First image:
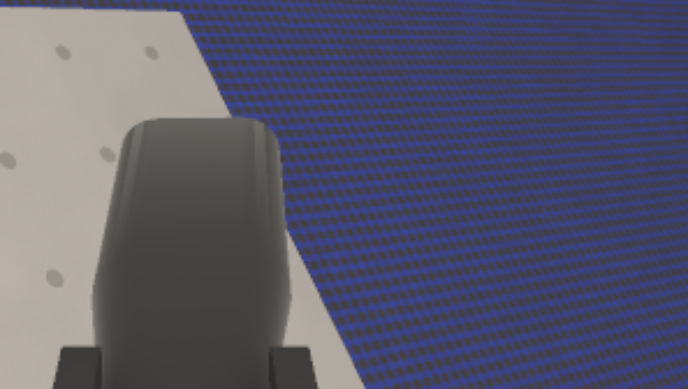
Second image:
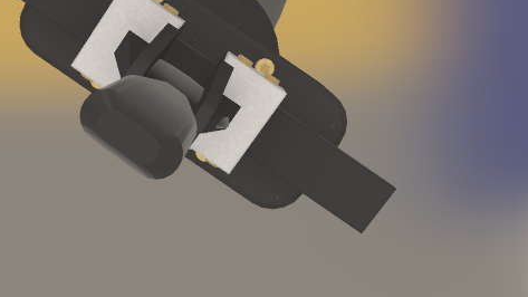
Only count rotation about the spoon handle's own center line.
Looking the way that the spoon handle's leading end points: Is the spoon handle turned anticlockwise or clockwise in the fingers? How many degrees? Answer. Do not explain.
Anticlockwise, 2°
